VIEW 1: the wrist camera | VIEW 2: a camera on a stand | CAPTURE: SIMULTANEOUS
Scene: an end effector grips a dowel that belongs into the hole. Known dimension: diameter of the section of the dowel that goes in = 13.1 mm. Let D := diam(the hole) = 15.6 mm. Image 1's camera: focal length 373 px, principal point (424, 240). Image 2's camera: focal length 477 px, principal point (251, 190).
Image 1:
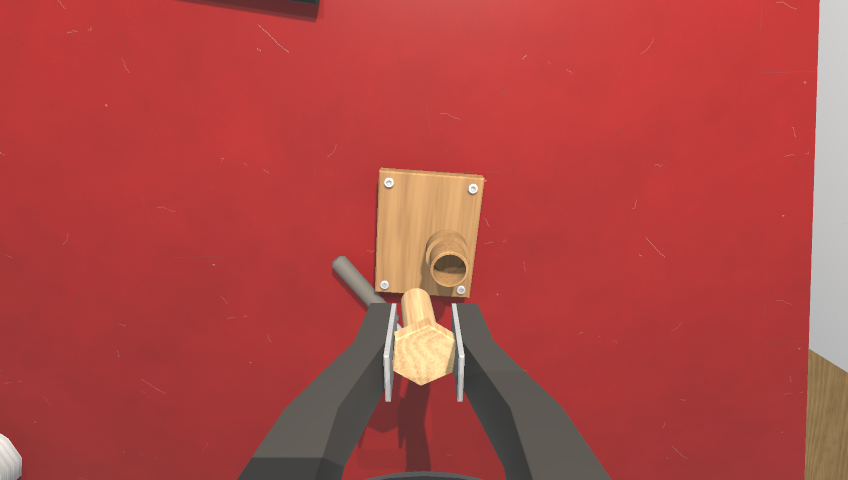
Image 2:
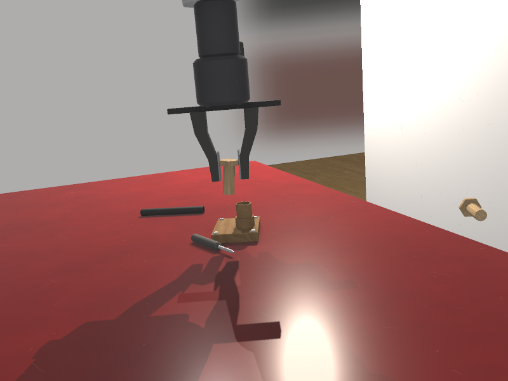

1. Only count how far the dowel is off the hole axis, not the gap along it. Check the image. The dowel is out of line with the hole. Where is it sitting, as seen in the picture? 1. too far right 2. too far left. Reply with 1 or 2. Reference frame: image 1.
2

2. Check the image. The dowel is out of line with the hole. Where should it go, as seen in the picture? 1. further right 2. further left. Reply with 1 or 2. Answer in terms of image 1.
1

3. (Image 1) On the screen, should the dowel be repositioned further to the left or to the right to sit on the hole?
It should be repositioned further to the right.

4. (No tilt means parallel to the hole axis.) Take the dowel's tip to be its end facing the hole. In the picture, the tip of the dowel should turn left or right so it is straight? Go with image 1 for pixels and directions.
right

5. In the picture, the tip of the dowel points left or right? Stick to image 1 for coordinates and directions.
left

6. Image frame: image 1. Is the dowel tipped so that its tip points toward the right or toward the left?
Its tip points toward the left.

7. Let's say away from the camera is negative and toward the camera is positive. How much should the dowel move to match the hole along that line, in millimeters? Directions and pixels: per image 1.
+7.8 mm

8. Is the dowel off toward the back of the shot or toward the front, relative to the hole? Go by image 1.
Toward the back
